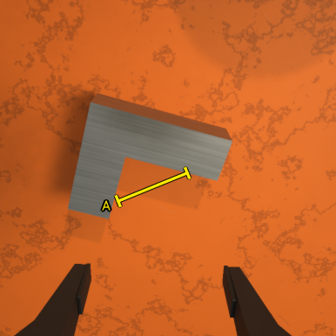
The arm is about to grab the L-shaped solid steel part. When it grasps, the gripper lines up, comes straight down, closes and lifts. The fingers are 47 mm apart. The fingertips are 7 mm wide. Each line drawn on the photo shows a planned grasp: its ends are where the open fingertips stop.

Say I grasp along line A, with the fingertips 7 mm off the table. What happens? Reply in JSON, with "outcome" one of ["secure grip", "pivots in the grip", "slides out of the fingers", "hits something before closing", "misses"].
{"outcome": "hits something before closing"}
